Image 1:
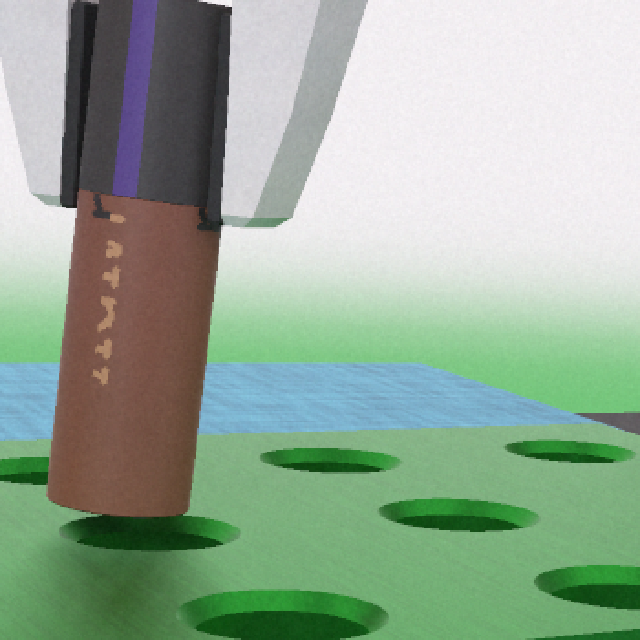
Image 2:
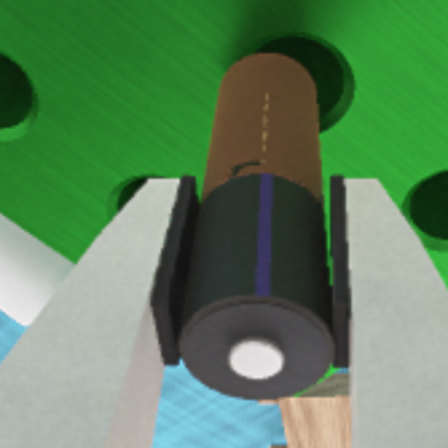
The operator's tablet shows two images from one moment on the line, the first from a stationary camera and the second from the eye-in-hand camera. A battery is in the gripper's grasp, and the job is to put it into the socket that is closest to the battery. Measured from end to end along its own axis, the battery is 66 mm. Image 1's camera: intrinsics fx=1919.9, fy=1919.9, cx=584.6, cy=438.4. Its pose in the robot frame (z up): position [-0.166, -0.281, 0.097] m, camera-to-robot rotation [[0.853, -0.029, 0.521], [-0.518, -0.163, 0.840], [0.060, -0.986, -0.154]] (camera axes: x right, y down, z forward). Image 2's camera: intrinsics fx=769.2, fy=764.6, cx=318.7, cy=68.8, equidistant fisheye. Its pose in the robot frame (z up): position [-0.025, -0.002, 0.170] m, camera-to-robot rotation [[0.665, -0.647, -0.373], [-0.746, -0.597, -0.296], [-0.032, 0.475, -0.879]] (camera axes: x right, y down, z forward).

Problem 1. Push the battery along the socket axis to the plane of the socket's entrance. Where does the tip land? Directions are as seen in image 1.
[117, 528]

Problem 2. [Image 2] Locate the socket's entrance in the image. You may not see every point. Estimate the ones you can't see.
[293, 86]

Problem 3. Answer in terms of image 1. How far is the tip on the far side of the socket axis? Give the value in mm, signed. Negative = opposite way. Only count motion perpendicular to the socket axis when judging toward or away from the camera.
+2

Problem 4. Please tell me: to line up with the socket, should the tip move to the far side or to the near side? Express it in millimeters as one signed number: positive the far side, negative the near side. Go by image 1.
-2

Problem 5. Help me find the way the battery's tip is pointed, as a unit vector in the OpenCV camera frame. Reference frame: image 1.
[-0.14, 0.98, 0.13]

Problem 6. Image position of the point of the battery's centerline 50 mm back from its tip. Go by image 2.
[259, 271]

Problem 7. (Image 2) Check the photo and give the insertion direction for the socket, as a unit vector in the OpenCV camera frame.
[0.03, -0.48, 0.88]

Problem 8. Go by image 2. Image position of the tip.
[267, 96]

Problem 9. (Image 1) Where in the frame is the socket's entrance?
[151, 531]

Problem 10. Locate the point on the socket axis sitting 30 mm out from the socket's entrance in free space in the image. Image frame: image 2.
[281, 180]

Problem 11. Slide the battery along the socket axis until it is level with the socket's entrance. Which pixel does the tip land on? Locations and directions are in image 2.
[269, 88]

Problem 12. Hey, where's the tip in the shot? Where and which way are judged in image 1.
[117, 504]

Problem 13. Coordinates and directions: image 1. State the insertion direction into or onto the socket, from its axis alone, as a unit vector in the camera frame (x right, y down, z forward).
[-0.06, 0.99, 0.15]

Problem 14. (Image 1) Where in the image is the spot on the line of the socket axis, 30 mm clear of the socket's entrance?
[156, 301]

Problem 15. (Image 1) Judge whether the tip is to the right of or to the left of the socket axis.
left

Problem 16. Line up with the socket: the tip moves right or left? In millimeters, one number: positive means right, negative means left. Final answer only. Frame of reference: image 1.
+4

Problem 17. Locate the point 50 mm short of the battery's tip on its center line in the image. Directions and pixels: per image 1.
[160, 120]

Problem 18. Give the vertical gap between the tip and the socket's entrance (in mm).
3 mm

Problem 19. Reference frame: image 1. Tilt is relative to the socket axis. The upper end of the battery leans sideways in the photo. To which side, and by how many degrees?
Right, 4.8°

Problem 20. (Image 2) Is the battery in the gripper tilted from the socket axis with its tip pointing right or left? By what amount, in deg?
left, 3.4°

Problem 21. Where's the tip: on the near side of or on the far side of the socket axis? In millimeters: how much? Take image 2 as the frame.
far side, 1 mm

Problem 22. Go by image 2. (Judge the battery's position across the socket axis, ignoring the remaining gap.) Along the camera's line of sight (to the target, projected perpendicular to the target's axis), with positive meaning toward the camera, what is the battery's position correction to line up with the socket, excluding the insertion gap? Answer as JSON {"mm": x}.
{"mm": 1}
